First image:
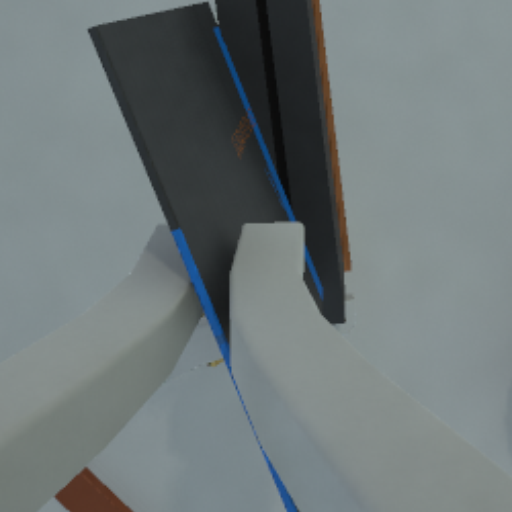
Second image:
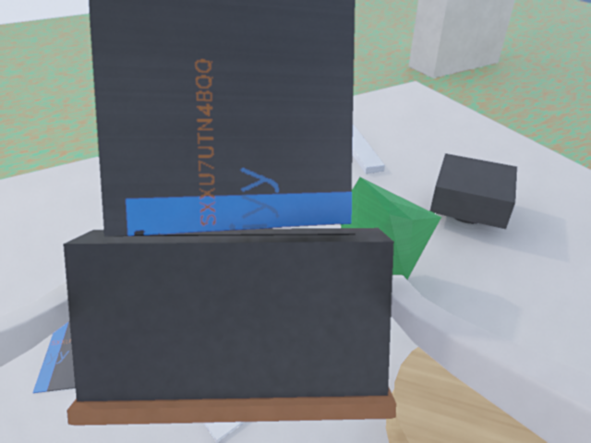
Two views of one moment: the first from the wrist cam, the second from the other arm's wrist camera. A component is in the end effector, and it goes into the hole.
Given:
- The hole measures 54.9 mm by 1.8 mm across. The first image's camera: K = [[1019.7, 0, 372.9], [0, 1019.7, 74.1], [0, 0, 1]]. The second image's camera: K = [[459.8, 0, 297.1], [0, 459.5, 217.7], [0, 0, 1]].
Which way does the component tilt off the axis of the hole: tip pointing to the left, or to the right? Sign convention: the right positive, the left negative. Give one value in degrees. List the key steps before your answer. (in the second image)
Tip at (236, 229)
30 mm back along its center line: (233, 88)
If it were straight, that would be at (233, 88)
The difference has a component of 0.1 px to the left
At about 4.83 px/mm, that's 0.1 / 4.83 = 0.0 mm
Its back end leans asin(0.0 / 30) = 0° that way
=> 0

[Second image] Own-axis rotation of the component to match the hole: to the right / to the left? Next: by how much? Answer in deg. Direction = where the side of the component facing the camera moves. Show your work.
Across its tip, its midline runs from (111, 236) to (345, 224)
Matched to the hole, that would run from (118, 230) to (352, 229)
So it's rolled about 14° to the right
=> left, 14°

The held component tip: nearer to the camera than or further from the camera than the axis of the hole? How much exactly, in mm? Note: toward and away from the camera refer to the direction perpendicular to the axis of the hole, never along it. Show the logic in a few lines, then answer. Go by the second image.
Tip at (236, 229), hole at (234, 235)
Gap along the axis ≈ 1.7 mm
Pushed straight in, it lands at (236, 237)
Its miss has a component of 2.4 px nearer to the camera
Scale that way ≈ 0.91 px/mm
Offset = 2.4 / 0.91 = 2.6 mm
=> nearer, 2.6 mm

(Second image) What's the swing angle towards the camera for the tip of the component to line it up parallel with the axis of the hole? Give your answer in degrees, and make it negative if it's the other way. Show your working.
If it were straight, the component would be seen about 79° from end-on
It's seen about 80° from end-on
Its back end leans 80 - 79 = 1° further from the camera, so its tip points nearer to the camera
=> -1

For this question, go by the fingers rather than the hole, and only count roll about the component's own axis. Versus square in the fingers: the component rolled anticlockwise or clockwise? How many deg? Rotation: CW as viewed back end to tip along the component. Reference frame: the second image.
anticlockwise, 21°
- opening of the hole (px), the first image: (278, 139)
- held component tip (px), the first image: (263, 147)
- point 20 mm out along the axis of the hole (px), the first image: (271, 160)
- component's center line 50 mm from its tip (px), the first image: (240, 214)
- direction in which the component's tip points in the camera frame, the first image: [-0.05, -0.10, 0.99]
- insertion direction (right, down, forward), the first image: [-0.04, -0.10, 0.99]
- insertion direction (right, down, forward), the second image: [0.00, 0.99, 0.17]
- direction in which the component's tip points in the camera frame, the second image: [0.00, 0.99, 0.16]
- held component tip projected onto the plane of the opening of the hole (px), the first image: (264, 145)

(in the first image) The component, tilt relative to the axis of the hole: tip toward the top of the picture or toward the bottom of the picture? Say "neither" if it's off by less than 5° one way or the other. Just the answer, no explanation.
neither
